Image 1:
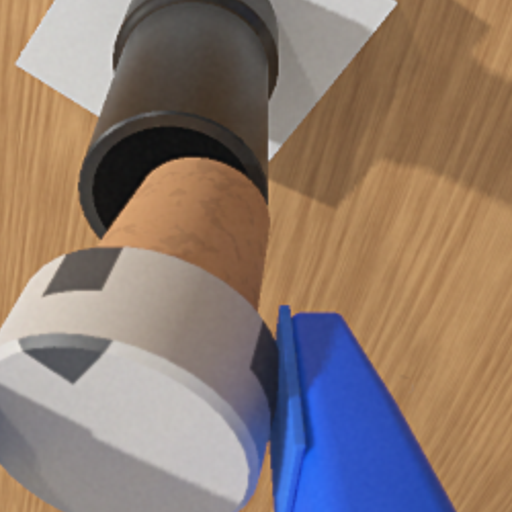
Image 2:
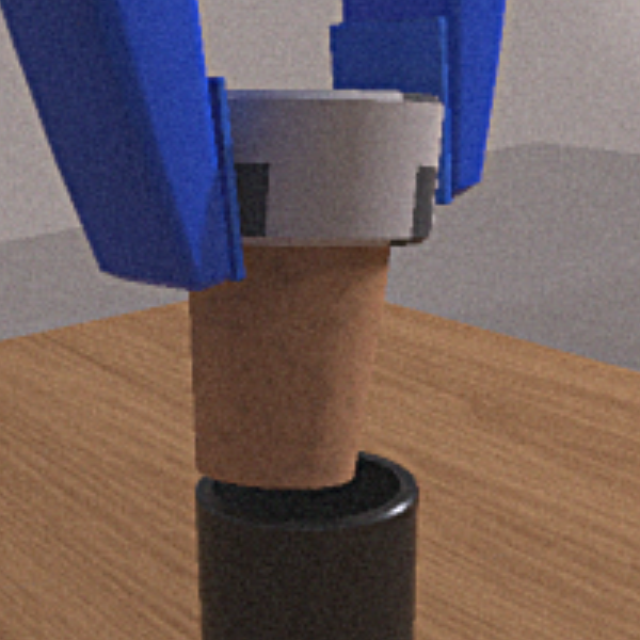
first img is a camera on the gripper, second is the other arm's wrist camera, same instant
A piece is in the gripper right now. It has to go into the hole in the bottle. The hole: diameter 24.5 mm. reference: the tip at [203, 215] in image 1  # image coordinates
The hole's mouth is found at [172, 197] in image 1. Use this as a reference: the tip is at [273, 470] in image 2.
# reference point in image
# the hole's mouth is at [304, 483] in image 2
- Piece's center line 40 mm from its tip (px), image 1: [123, 410]
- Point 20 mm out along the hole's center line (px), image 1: [158, 277]
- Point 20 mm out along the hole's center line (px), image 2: [303, 337]
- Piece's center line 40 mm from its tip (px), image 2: [295, 150]
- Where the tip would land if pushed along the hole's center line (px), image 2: [274, 493]
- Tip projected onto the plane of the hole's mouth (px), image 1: [204, 204]

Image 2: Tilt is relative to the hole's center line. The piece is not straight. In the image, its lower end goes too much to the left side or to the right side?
left

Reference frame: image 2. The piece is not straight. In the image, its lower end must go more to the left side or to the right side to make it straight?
right

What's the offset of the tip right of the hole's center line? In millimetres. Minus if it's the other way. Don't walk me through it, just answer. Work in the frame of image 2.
-4.0

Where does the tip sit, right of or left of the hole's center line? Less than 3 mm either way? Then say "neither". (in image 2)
Left

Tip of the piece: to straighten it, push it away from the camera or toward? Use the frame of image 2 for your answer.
Away

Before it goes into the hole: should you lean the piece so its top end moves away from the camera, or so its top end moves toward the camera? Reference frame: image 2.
toward

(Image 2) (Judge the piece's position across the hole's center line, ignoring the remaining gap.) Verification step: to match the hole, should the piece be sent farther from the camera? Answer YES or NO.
YES

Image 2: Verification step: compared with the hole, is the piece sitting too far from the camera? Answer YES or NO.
NO
